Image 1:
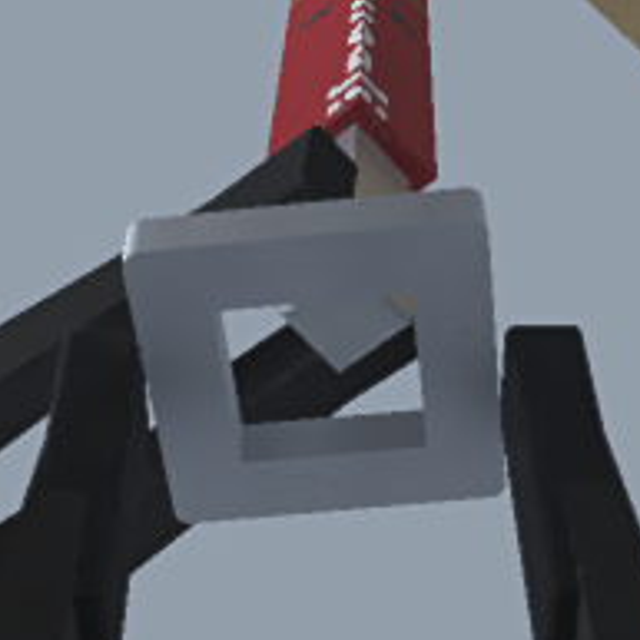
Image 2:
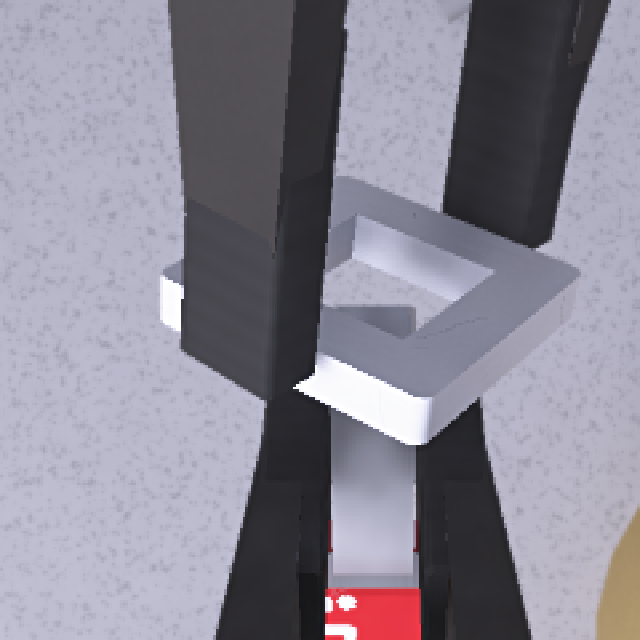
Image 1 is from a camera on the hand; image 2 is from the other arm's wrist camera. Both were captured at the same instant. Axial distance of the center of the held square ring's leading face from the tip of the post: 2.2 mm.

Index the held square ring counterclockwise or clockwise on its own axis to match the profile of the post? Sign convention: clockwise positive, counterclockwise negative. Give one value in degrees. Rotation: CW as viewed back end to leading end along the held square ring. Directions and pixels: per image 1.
-34

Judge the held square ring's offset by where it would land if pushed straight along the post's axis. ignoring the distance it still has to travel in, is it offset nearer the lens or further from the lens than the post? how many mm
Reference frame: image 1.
further from the lens, 2 mm

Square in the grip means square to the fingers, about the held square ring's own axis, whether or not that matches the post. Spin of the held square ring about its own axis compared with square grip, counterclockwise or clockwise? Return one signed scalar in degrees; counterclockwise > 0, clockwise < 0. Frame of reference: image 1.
+6

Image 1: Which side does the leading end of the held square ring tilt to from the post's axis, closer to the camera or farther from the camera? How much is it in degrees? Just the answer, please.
Closer, 6°

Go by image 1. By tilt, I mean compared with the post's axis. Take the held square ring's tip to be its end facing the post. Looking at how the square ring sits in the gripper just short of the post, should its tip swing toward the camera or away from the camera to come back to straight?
Its tip should swing 6° away from the camera.

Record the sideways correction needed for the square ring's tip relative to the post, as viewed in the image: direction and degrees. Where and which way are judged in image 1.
Right, 3°
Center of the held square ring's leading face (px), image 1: (322, 344)
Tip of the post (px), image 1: (344, 318)
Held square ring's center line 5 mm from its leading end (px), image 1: (322, 378)
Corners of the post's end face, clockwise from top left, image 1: (285, 312), (349, 266), (403, 323), (339, 368)
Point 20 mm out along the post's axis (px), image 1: (338, 443)
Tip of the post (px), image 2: (373, 323)
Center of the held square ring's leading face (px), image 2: (372, 317)
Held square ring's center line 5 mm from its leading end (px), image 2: (377, 275)
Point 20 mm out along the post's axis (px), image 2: (373, 144)
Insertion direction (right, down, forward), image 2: [0.00, 0.86, 0.51]
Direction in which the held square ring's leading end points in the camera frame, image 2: [-0.10, 0.84, 0.53]
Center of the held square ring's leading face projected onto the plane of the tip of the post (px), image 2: (372, 336)
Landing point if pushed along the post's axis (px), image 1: (323, 332)

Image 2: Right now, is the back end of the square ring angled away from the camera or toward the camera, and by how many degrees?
Toward the camera, 2 degrees

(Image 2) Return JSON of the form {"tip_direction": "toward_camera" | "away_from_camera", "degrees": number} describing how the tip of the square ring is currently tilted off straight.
{"tip_direction": "away_from_camera", "degrees": 2}
